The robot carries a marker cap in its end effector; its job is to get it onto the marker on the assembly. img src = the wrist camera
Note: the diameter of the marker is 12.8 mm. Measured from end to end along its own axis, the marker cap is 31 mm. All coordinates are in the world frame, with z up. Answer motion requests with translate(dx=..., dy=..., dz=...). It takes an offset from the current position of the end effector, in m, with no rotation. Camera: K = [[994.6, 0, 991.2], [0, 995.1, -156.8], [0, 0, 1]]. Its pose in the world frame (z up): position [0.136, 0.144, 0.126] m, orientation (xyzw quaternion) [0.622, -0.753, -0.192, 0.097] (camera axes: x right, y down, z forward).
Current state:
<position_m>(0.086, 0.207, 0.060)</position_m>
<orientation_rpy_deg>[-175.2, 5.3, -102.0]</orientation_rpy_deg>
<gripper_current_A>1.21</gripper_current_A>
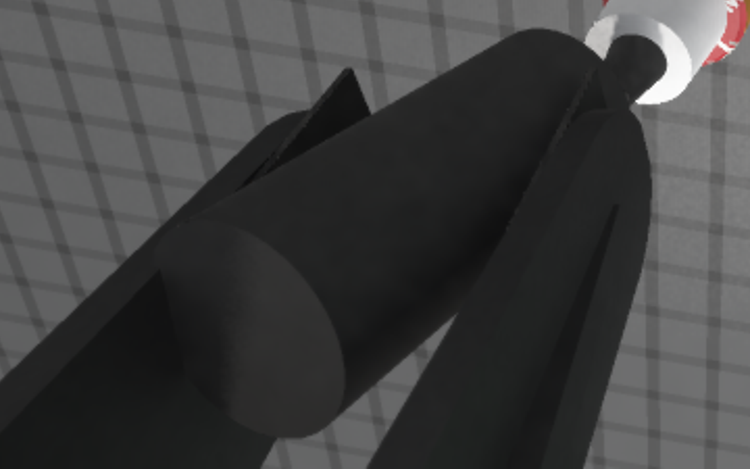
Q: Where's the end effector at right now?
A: (0.086, 0.207, 0.060)
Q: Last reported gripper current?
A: 1.21 A
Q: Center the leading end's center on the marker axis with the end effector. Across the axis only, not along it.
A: translate(dx=-0.002, dy=-0.003, dz=0.000)
